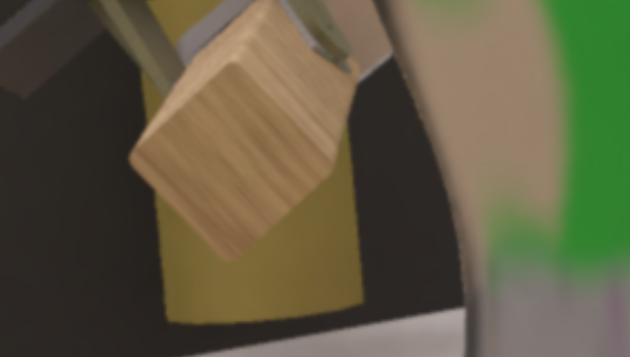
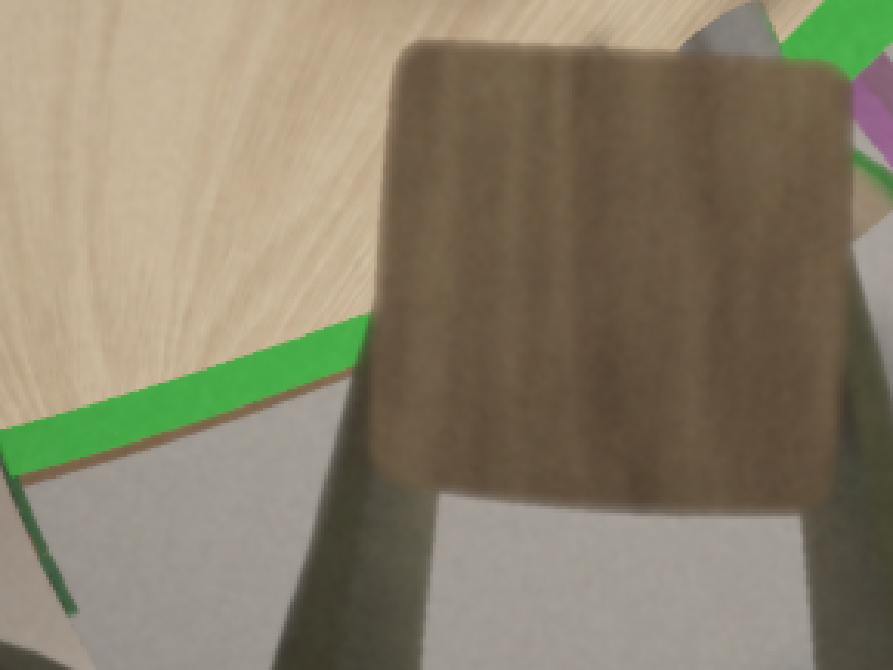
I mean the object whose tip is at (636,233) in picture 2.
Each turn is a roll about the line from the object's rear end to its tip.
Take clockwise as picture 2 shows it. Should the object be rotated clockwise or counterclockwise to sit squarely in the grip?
Counterclockwise

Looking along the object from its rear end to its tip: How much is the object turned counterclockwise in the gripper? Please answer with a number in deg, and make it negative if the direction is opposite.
-2

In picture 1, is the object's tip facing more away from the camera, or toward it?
Toward
